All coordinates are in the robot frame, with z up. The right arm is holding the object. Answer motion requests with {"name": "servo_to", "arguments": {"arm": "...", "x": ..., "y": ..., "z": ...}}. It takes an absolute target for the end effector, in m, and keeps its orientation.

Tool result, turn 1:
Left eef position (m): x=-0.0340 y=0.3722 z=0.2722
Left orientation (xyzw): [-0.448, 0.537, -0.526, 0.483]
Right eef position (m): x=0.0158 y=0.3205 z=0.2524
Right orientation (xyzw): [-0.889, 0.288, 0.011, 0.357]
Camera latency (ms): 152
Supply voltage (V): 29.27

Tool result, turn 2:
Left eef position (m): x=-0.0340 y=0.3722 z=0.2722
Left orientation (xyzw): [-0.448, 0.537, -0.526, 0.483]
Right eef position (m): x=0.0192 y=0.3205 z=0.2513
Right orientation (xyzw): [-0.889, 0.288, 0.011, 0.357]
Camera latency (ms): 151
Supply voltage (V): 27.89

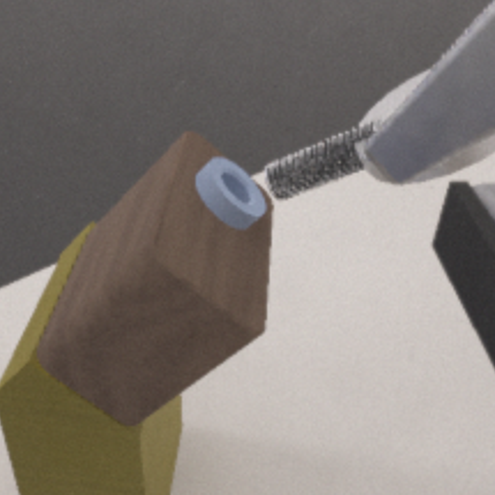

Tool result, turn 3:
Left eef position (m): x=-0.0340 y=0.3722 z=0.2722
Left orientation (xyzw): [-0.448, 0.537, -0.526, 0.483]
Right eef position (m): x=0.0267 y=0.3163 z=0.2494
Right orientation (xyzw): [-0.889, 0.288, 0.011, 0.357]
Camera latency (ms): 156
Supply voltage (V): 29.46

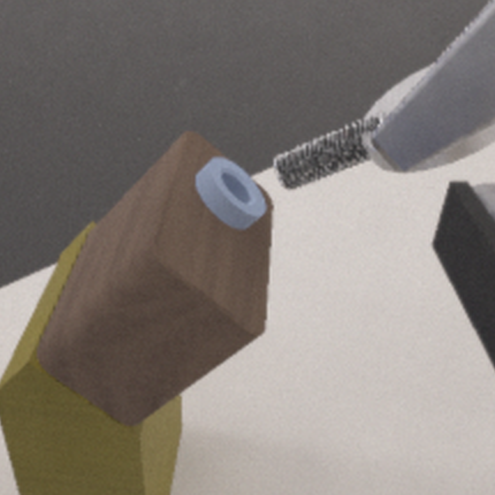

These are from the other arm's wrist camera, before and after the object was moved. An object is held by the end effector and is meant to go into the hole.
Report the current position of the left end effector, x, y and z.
x=-0.0340 y=0.3722 z=0.2722
